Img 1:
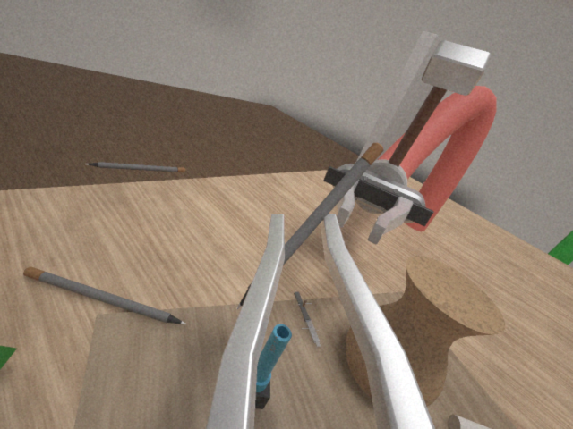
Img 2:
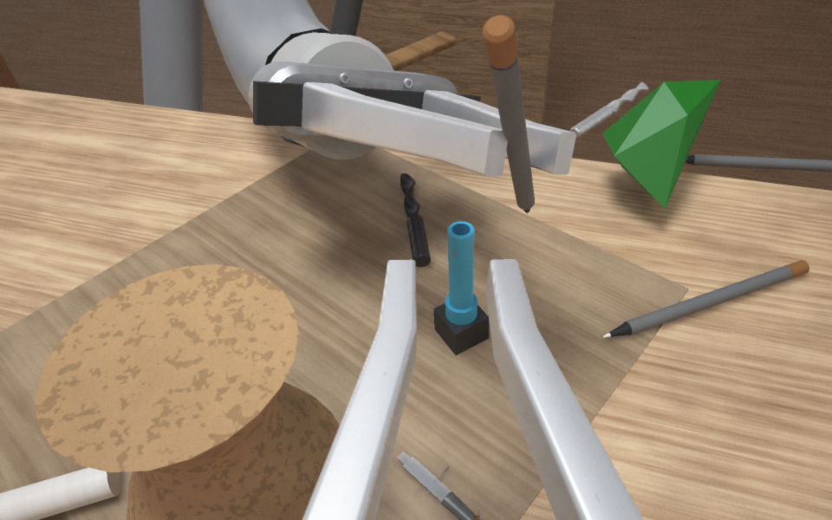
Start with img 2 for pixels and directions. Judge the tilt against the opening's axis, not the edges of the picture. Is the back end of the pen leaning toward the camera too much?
Yes

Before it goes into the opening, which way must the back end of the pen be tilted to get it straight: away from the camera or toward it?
The back end must be tilted 31° away from the camera.

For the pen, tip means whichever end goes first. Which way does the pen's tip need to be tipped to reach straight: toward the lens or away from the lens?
Toward the lens, by 31°.

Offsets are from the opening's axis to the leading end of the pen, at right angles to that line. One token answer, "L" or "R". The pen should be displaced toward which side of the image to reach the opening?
L

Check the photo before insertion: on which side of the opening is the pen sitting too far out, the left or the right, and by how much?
The right, 28.3 mm

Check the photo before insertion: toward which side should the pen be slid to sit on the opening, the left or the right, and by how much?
The left, 28.3 mm

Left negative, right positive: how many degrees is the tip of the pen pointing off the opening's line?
7°

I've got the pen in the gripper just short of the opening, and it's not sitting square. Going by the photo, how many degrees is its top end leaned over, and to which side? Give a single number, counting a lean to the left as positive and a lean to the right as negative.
7°

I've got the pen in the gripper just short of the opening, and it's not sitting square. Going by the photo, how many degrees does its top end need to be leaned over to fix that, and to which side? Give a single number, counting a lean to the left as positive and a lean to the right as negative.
-7°

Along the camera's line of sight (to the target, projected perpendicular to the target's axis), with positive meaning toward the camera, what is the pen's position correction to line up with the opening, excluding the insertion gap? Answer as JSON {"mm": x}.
{"mm": 10.6}
